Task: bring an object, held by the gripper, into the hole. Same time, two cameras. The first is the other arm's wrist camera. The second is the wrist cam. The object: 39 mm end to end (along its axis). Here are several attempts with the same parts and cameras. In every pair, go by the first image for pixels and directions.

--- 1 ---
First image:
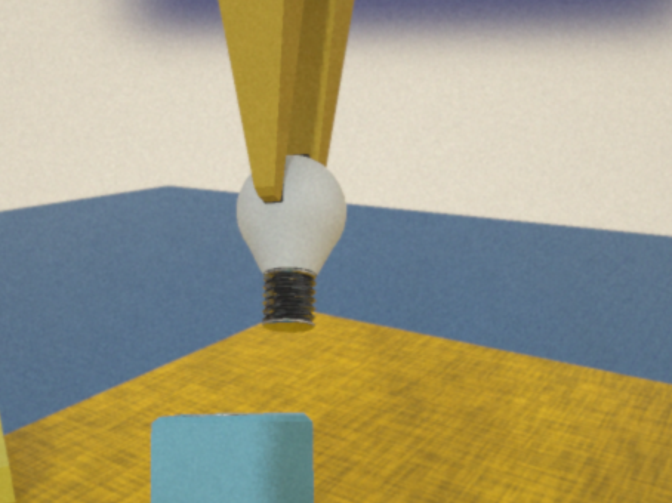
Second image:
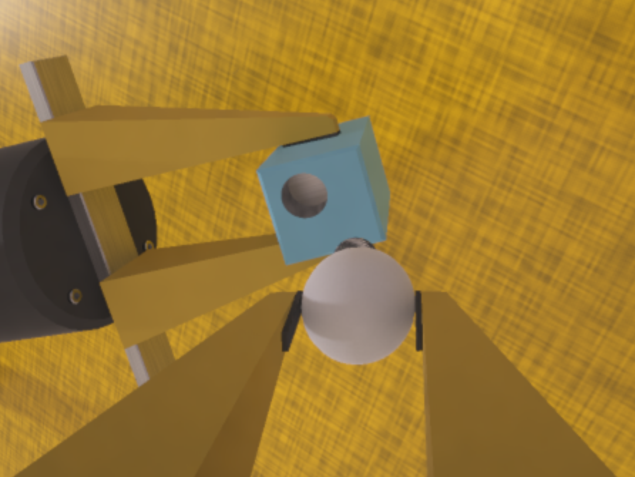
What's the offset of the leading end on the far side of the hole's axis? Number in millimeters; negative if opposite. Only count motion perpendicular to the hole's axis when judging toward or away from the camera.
11.5
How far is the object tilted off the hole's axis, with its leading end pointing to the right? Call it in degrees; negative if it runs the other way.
-2
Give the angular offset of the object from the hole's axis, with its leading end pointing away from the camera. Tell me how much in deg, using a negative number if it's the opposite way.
-5
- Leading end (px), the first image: (288, 327)
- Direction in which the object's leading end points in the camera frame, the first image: [-0.02, 0.98, -0.18]

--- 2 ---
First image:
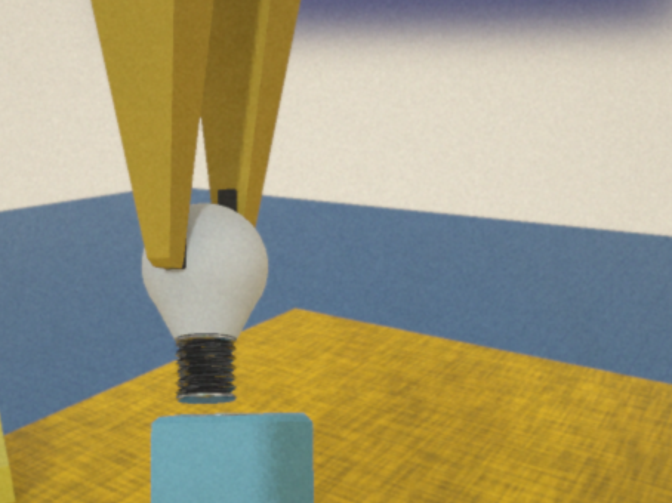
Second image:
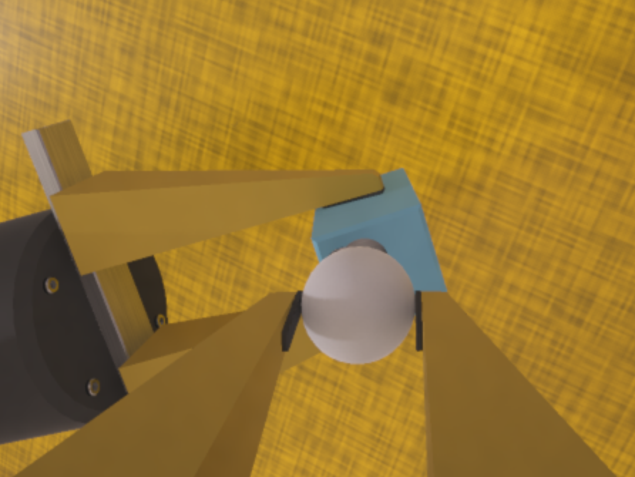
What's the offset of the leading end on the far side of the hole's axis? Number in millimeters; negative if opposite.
-4.8
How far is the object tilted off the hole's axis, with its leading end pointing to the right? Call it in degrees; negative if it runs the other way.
0
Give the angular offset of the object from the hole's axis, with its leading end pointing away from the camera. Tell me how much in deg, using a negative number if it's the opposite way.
-7
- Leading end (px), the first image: (206, 400)
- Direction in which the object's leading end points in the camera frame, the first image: [0.03, 0.98, -0.20]

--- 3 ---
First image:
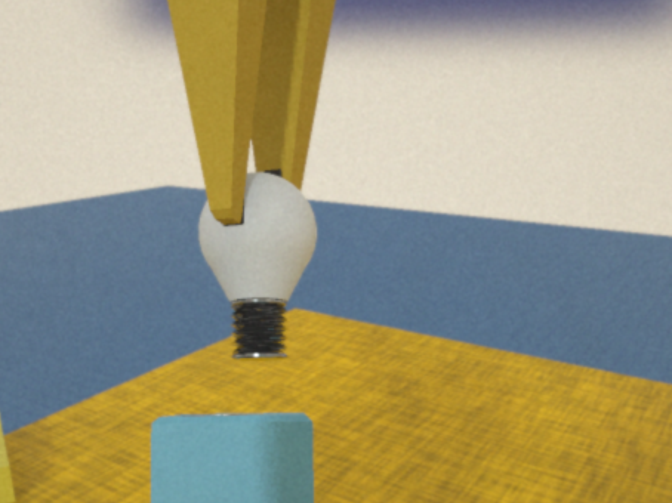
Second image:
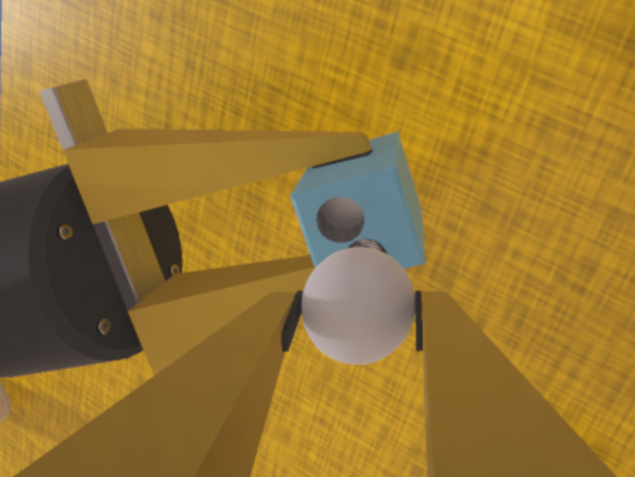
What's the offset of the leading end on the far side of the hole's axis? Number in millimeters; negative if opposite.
4.7
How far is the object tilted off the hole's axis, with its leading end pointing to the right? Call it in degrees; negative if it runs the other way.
0
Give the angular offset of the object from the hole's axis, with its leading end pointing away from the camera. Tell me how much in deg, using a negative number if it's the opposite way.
0
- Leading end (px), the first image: (259, 359)
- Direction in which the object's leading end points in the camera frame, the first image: [0.02, 1.00, -0.09]

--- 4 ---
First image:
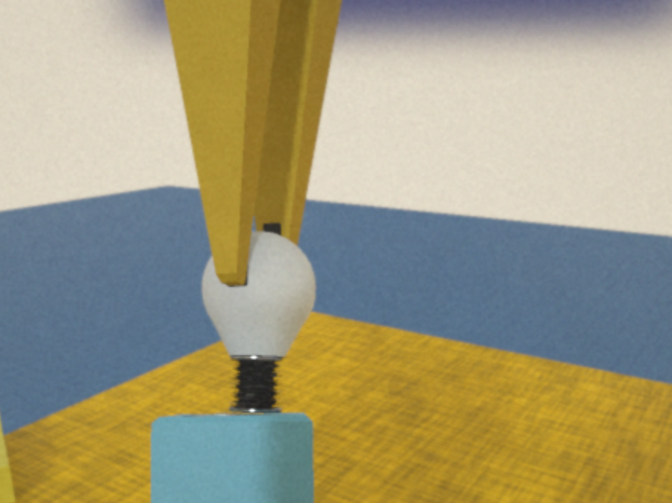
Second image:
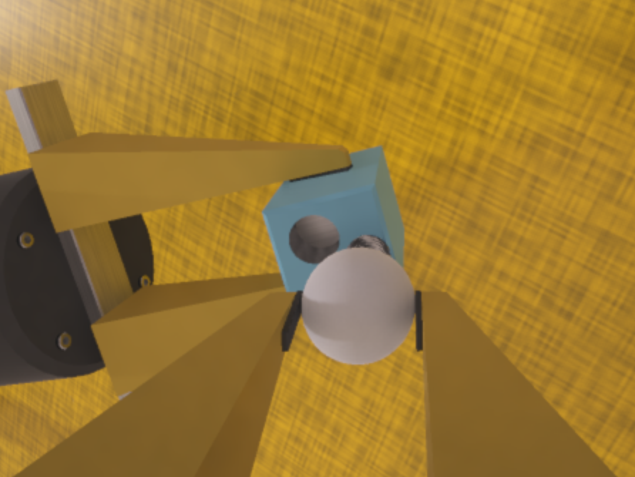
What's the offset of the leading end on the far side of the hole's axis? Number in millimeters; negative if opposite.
11.8
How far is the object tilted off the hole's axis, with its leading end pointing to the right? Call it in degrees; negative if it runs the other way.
-2
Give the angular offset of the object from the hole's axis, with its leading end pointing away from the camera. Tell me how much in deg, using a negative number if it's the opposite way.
2
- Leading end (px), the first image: (255, 411)
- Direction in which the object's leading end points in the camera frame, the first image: [-0.03, 1.00, -0.05]

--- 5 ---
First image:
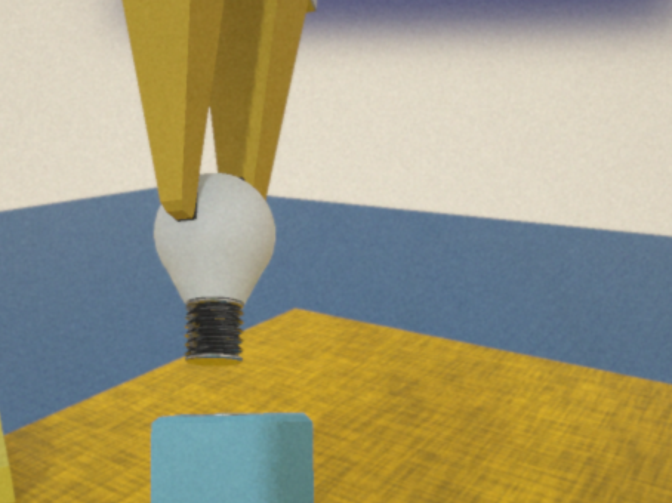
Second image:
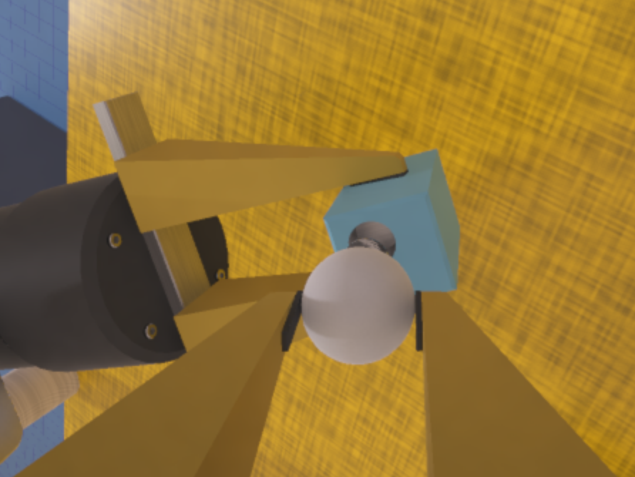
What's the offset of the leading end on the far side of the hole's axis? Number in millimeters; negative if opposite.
0.1
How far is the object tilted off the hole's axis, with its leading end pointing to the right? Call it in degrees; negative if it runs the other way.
-1
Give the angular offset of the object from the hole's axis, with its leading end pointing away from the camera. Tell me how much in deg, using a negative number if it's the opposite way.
-6
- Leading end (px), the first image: (214, 362)
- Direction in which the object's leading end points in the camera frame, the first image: [0.01, 0.98, -0.18]

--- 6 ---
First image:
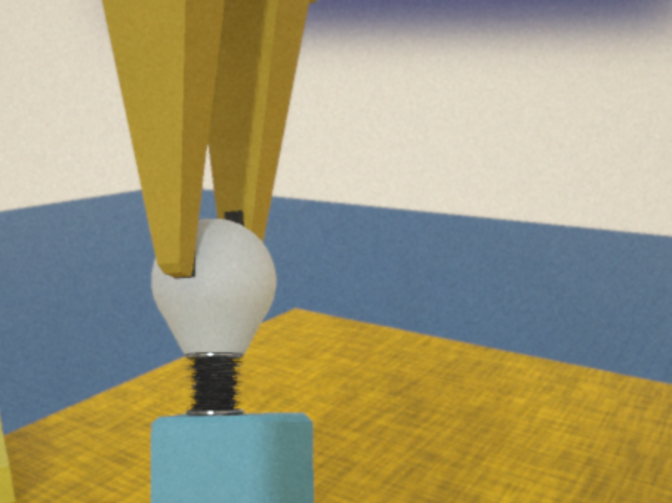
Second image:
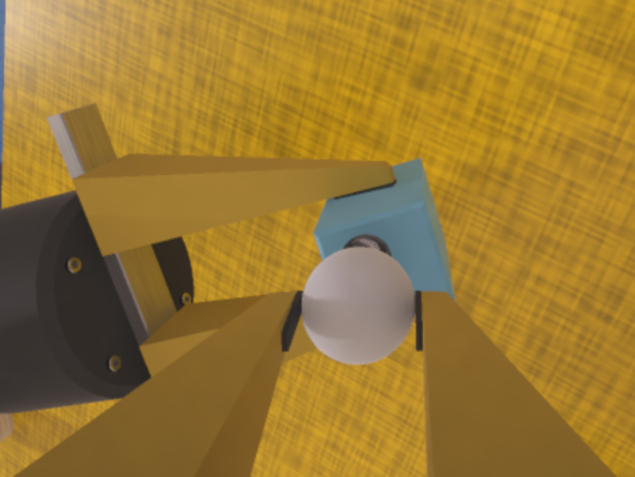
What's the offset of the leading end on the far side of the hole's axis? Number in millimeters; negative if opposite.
0.0
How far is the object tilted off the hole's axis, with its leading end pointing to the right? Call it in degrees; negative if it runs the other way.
0
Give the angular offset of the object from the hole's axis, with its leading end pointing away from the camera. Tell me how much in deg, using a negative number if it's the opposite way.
0
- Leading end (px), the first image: (214, 414)
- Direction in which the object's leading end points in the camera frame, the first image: [0.01, 1.00, -0.09]
